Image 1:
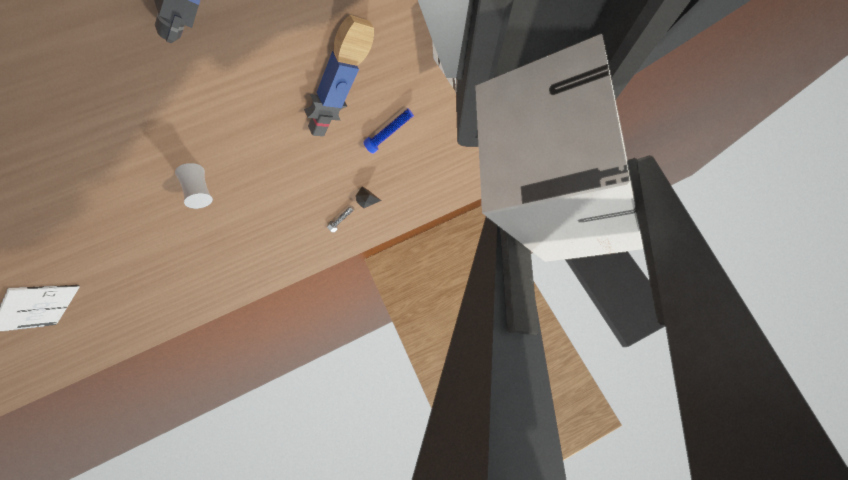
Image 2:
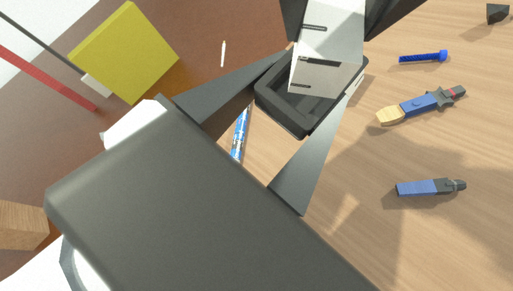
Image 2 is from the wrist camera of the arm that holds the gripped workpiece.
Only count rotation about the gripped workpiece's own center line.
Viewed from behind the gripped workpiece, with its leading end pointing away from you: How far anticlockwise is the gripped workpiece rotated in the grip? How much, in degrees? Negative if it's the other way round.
-9
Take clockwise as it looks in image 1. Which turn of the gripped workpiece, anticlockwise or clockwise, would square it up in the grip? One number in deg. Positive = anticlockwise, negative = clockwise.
+9
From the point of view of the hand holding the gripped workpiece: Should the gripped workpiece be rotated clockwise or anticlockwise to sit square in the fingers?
Anticlockwise
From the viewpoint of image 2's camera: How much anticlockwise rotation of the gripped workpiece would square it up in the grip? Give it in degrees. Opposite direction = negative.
+9
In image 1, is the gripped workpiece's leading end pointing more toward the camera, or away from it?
Away
